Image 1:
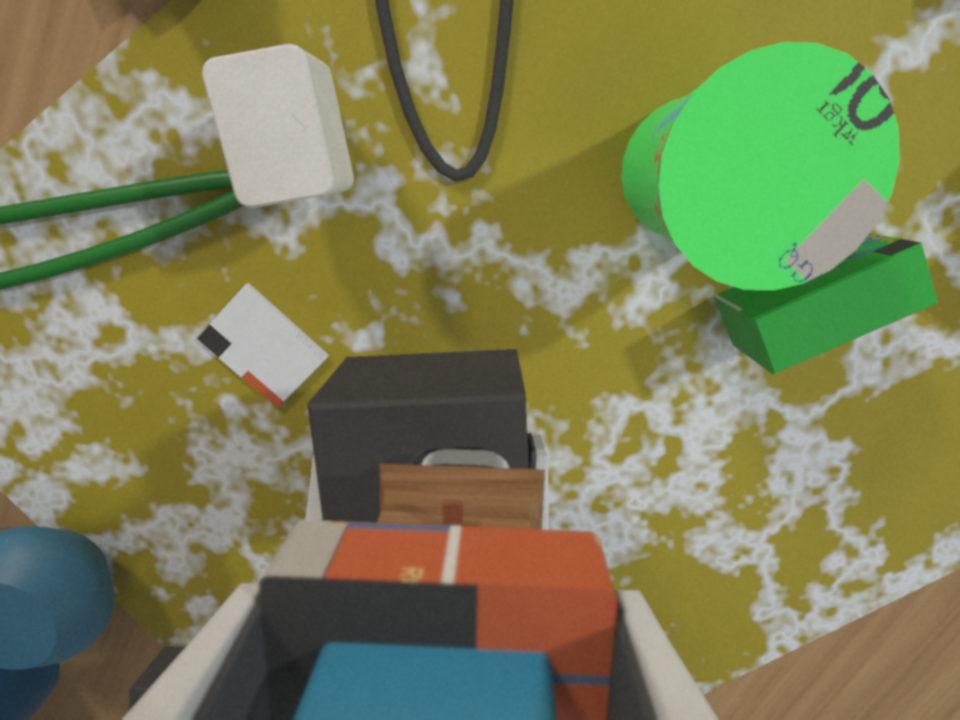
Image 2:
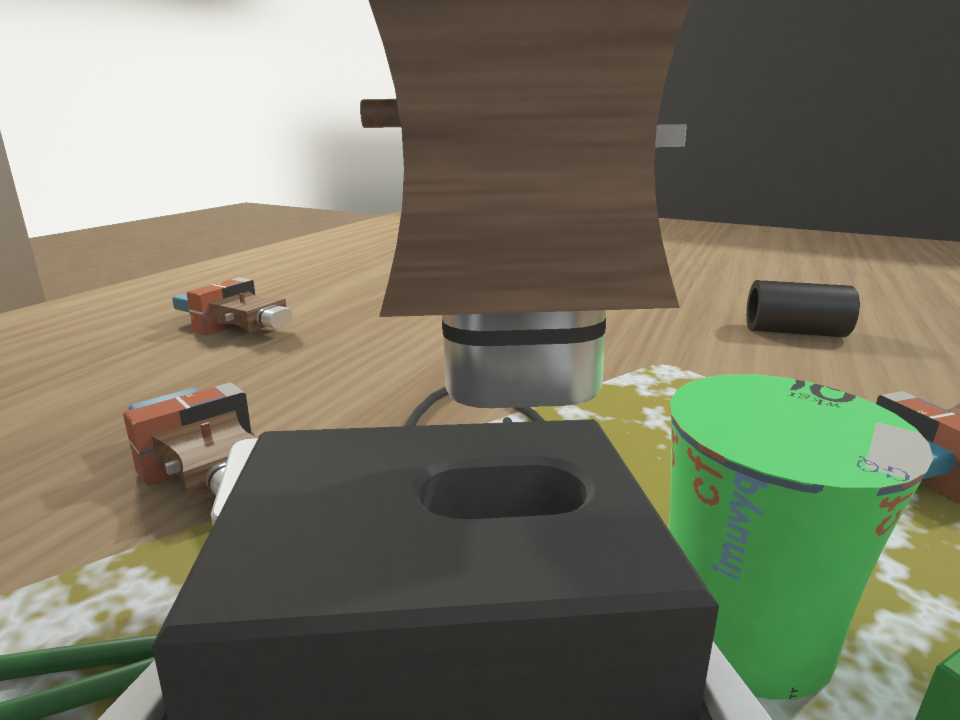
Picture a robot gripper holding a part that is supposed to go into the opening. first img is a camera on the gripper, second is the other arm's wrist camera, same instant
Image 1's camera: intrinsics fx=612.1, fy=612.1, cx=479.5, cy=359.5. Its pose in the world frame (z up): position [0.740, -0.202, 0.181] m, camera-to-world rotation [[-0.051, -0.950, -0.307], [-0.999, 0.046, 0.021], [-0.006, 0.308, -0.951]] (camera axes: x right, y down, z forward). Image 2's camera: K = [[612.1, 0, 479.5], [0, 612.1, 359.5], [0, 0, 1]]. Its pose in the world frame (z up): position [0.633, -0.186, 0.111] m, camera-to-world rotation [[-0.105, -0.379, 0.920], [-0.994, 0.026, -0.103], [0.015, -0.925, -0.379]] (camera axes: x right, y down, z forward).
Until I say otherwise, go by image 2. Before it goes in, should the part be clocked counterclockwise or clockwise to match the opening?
counterclockwise
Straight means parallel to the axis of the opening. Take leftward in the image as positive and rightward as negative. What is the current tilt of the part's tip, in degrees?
-2°
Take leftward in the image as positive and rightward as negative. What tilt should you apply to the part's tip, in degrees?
2°
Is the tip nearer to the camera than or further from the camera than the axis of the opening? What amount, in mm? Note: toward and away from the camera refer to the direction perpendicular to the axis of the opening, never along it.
4.4 mm further
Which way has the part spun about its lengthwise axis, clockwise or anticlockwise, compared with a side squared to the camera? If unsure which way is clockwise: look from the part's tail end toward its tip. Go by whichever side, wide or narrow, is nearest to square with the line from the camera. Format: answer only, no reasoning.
anticlockwise
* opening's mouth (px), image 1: [455, 472]
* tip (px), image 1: [465, 472]
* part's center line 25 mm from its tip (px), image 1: [453, 552]
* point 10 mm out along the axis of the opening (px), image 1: [452, 498]
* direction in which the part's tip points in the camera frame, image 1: [0.04, -0.26, 0.96]
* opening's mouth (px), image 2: [503, 484]
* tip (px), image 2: [523, 390]
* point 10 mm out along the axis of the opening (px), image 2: [506, 391]
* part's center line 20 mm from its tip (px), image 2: [524, 184]
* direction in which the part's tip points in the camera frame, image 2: [0.02, 0.94, 0.34]
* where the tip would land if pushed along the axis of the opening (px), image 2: [520, 463]
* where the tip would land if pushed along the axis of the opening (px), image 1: [466, 452]
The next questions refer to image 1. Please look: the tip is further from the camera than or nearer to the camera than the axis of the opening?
nearer
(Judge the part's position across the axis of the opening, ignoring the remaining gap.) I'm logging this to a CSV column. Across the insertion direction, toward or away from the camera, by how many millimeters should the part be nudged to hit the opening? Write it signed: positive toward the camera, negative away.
-4.4
